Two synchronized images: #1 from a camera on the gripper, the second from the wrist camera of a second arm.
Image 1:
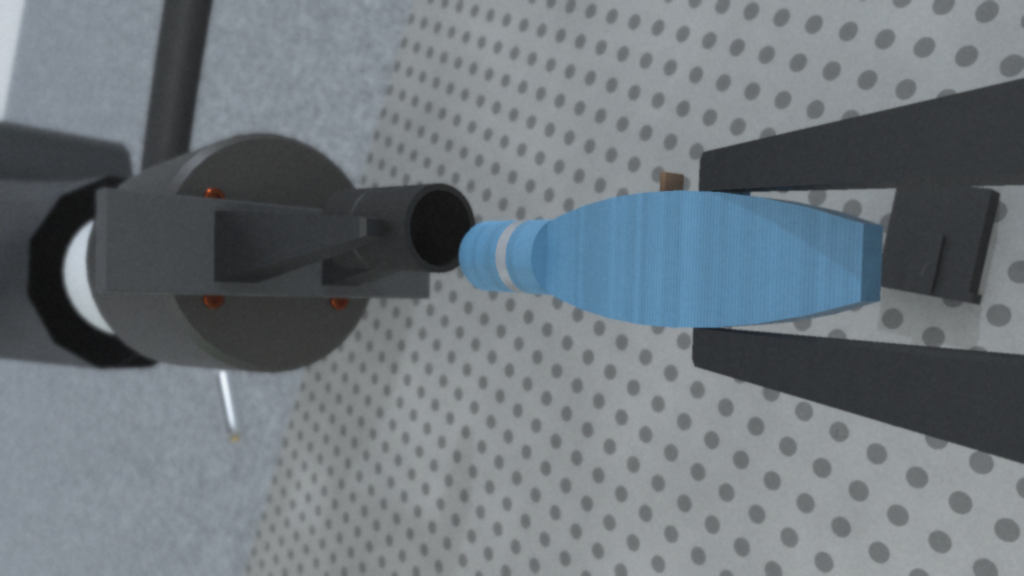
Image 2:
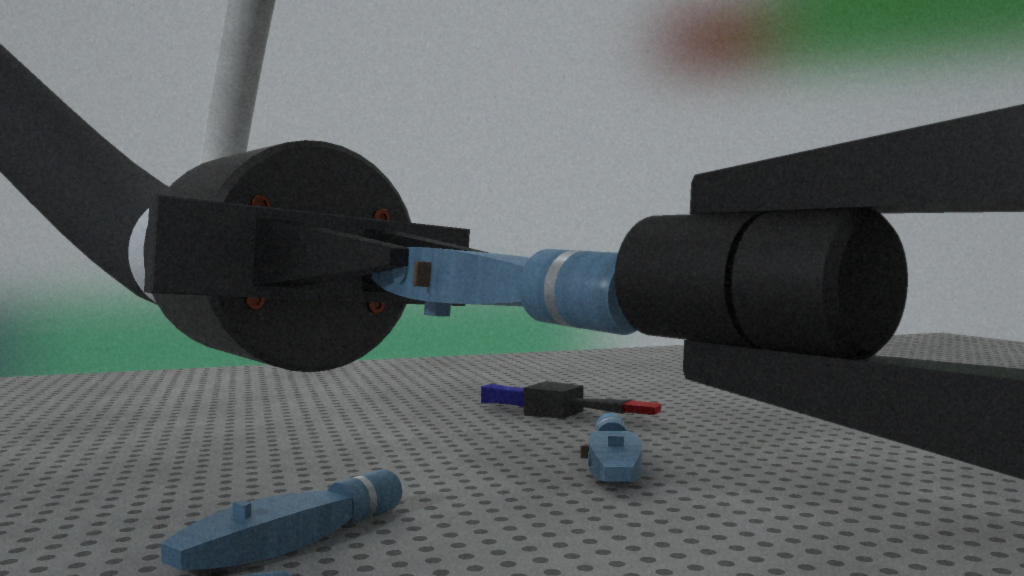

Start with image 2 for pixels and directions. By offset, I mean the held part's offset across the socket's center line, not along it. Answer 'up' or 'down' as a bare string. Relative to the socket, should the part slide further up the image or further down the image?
up
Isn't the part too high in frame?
No
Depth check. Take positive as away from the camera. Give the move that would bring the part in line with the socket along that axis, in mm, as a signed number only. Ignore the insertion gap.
-5
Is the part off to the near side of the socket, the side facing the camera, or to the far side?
far
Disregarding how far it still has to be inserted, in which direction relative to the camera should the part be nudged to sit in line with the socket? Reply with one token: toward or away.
toward
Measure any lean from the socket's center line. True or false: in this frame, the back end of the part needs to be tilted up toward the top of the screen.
False
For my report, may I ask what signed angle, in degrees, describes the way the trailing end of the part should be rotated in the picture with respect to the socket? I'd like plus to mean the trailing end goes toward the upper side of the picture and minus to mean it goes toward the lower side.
-2°
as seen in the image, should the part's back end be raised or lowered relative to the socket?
it should be lowered.
